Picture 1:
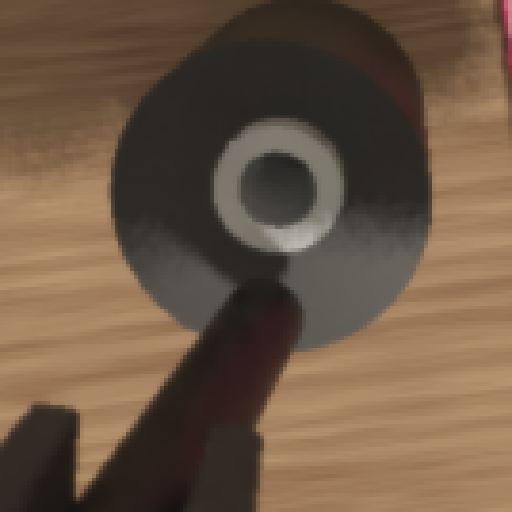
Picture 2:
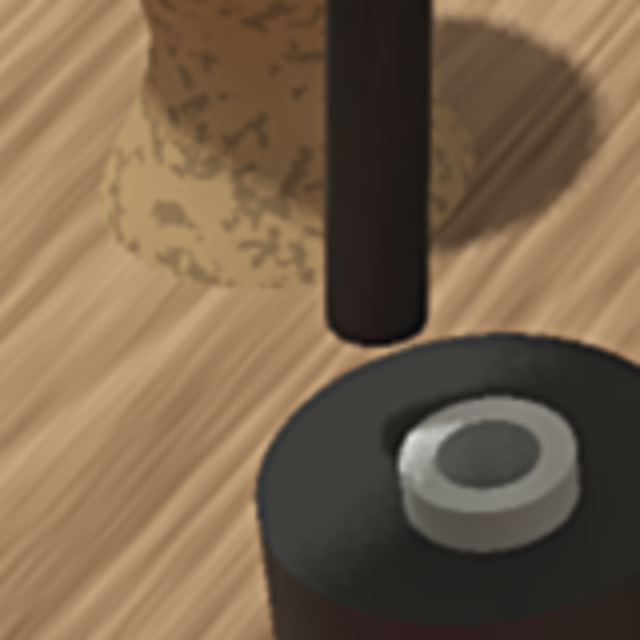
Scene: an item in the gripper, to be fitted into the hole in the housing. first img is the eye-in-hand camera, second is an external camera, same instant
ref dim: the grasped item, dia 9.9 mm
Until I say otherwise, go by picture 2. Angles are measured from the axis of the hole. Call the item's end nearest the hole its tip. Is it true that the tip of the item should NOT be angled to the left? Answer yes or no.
yes

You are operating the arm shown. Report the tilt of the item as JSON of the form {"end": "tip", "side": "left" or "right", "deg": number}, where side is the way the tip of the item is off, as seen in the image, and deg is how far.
{"end": "tip", "side": "left", "deg": 6}

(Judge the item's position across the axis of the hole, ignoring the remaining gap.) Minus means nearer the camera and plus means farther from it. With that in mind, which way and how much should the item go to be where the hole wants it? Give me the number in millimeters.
-9.3 mm

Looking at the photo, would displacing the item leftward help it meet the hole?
No

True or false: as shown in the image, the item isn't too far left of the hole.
False

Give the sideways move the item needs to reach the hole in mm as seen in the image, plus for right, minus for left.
+9.1 mm
